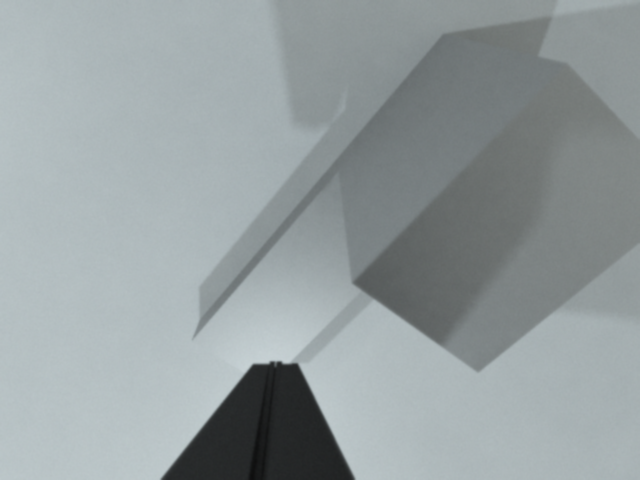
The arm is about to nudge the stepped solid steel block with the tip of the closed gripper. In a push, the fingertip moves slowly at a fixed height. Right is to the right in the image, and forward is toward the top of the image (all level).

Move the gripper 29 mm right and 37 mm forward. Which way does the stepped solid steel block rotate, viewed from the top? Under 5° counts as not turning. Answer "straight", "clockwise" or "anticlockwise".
straight
